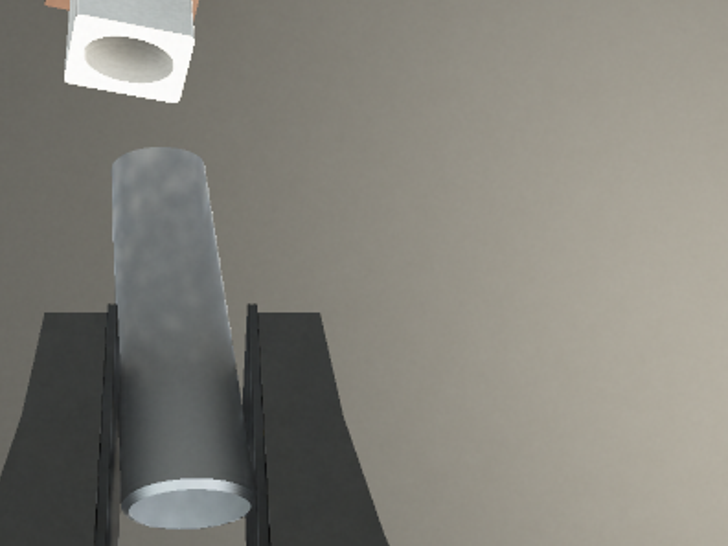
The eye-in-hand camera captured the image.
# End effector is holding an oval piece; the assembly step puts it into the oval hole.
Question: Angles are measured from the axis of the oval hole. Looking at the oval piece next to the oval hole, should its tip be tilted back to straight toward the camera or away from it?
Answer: Its tip should be tilted back toward the camera.
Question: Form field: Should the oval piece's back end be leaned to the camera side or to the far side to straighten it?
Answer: The back end should be leaned 7° to the far side.
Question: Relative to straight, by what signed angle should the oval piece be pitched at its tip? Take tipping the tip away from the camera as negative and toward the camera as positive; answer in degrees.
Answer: +7°
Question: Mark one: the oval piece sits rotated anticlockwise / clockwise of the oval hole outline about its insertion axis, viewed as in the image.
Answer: anticlockwise
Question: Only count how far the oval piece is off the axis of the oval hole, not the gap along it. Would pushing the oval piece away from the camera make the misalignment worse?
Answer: Yes
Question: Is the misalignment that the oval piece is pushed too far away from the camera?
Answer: Yes
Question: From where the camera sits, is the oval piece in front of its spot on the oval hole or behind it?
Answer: behind
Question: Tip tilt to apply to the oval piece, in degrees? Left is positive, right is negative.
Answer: -2°
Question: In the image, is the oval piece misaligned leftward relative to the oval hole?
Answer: No
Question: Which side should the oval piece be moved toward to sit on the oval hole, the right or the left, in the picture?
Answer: left
